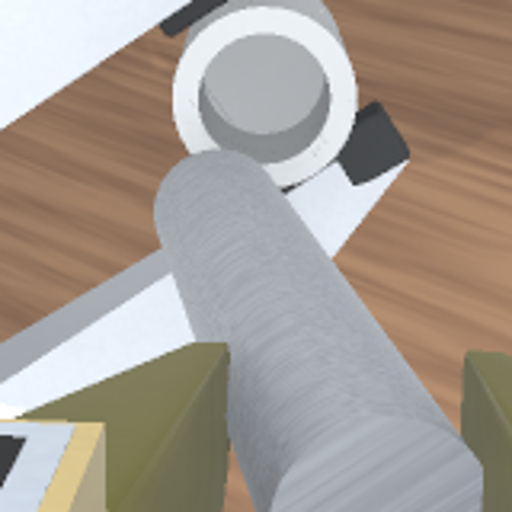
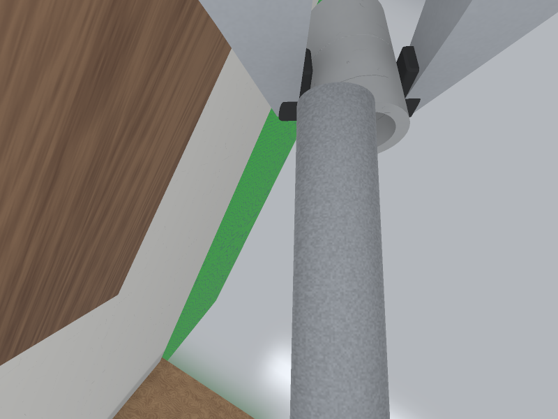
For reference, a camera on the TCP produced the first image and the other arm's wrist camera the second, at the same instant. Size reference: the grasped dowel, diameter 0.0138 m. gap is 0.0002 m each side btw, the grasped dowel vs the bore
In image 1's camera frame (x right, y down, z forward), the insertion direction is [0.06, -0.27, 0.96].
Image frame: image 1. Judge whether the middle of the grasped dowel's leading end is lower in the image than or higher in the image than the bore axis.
lower
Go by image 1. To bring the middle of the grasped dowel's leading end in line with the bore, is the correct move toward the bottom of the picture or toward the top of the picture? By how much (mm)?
12.0 mm up
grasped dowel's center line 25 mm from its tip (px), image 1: (251, 276)
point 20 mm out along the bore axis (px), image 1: (265, 137)
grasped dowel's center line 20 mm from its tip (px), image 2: (336, 213)
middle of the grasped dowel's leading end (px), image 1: (217, 211)
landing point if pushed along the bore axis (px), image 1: (217, 207)
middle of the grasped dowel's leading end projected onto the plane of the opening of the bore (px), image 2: (334, 99)
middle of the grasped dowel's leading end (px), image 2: (335, 106)
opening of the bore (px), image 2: (360, 133)
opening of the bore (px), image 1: (264, 99)
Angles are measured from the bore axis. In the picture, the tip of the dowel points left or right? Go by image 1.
left
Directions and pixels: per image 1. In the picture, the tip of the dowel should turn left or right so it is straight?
right
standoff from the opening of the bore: 1.5 mm
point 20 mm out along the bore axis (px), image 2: (375, 222)
